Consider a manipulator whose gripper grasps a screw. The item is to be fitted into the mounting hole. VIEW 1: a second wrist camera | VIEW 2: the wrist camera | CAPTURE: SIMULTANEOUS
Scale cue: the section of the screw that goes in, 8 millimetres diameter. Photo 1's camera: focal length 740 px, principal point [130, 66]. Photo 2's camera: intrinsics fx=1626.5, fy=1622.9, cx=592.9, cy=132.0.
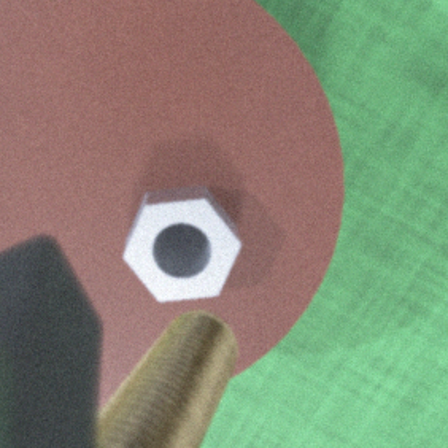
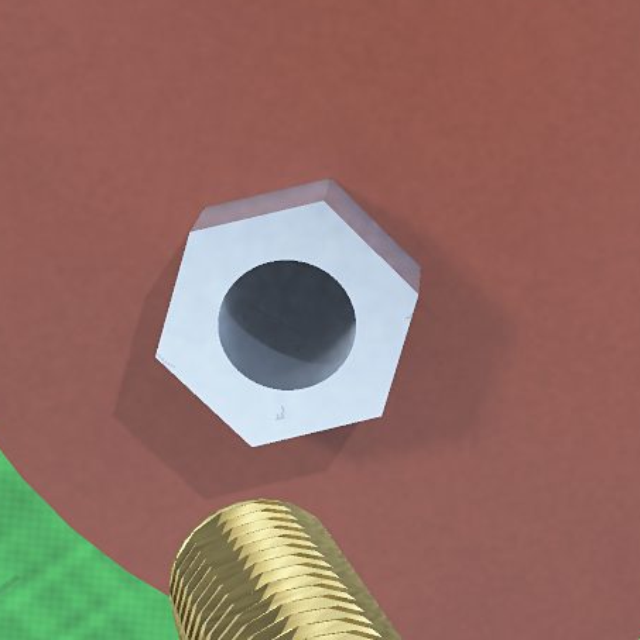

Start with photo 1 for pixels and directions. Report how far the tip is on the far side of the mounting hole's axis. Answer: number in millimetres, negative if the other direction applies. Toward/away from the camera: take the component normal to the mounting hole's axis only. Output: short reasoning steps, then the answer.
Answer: Photo 1: tip at [201, 346], mounting hole at [181, 251]
Photo 2: tip at [253, 578], mounting hole at [287, 325]
Let g be the gap along the axis, d the offset away from photo 1's camera, and s the offset to the right in photo 1
s ≈ 2.0 mm
In photo 1 it looks 9.7 mm out along the axis: 0.41 g + 0.91 d - 0.02 s = 9.7
In photo 2 it looks 2.1 mm across the axis (right is positive): -1.0 d - 0.07 s = 2.1
Solving: g = 28.7 mm, d = -2.2 mm
Answer: -2.2
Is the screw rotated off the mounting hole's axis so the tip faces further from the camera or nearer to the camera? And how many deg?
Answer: Further, 13°
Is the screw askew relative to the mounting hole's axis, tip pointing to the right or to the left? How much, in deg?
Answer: Right, 13°
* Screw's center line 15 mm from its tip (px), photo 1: [166, 405]
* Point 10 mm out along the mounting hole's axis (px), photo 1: [182, 283]
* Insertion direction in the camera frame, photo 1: [0.07, -0.18, 0.98]
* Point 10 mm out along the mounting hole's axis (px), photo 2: [269, 381]
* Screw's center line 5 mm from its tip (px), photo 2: [272, 616]
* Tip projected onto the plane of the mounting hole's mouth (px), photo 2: [309, 366]
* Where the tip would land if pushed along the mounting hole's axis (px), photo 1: [195, 236]
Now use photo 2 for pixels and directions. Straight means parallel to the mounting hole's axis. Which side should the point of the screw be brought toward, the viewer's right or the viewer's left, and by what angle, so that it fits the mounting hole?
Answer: The viewer's right, 13°
